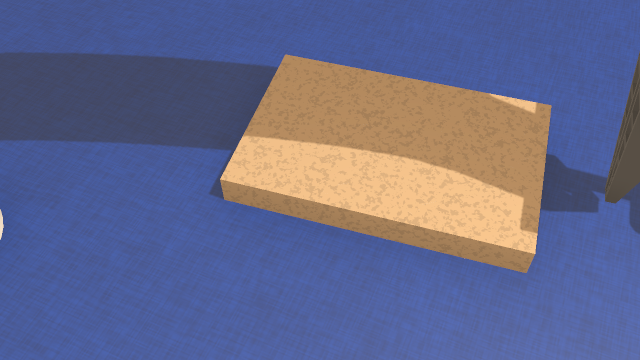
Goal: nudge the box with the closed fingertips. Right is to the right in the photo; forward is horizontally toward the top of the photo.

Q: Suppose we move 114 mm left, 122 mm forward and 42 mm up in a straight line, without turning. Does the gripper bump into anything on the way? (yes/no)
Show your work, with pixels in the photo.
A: Path of the gripper's tip: (610, 195) to (418, 24)
Height above the table: 14 mm to 55 mm
Nothing is in the way.
Answer: no
